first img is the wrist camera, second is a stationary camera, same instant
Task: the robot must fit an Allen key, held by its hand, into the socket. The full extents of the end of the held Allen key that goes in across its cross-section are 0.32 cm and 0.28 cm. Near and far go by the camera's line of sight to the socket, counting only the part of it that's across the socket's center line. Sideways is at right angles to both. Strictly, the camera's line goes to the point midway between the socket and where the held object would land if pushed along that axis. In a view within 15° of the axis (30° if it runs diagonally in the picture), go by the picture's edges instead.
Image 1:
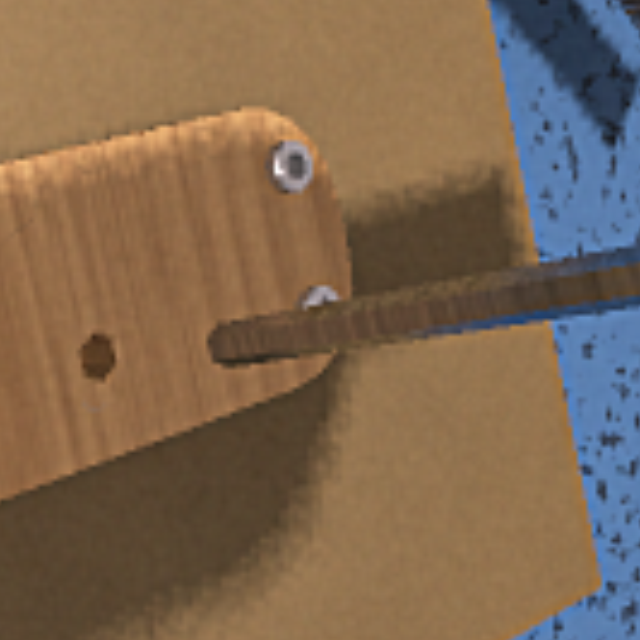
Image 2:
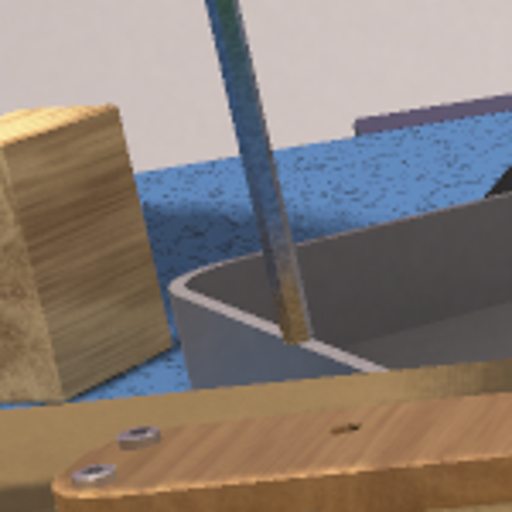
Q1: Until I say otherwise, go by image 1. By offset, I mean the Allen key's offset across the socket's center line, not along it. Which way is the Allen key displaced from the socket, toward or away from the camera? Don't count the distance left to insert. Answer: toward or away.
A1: away
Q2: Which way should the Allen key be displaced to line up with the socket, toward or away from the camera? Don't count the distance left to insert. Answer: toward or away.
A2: toward
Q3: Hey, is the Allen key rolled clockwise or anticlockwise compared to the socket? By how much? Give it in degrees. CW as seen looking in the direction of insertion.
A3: Can't tell exactly from this view: somewhere between 7.0° clockwise and 23.0° anticlockwise. I'd look again from closer, or from another side.
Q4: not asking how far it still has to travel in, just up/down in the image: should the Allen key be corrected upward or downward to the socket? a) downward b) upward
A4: a
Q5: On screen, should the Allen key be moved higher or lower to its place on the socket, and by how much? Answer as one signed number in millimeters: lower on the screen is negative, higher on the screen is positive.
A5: -0.7 mm
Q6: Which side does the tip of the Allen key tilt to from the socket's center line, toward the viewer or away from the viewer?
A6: away
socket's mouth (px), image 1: [100, 357]
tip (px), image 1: [221, 346]
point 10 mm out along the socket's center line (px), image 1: [187, 355]
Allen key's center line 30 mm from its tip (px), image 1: [571, 286]
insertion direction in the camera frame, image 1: [-0.55, 0.07, 0.83]
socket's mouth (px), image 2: [343, 428]
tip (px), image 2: [298, 339]
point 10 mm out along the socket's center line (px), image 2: [325, 342]
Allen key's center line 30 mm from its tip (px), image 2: [238, 75]
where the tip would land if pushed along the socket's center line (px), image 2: [318, 431]
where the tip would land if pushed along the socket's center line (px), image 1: [128, 348]
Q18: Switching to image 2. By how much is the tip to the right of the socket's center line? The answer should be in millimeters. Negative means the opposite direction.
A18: -2.6
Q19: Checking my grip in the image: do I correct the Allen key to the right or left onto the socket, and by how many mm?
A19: Right, 2.6 mm
